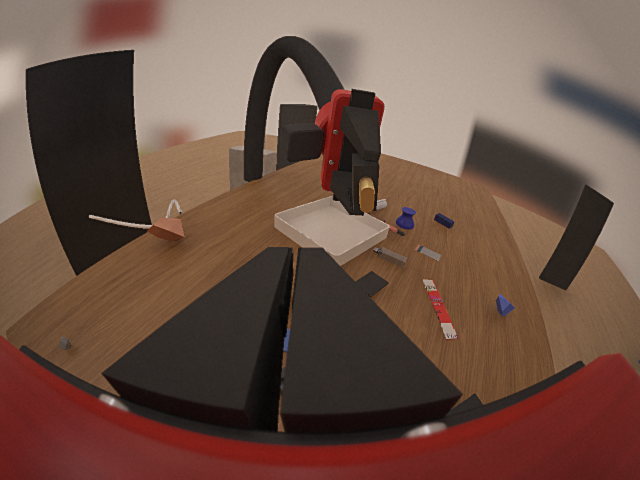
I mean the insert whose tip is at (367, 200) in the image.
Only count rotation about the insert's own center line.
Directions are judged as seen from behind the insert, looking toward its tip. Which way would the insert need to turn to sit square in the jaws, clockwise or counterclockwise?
Counterclockwise
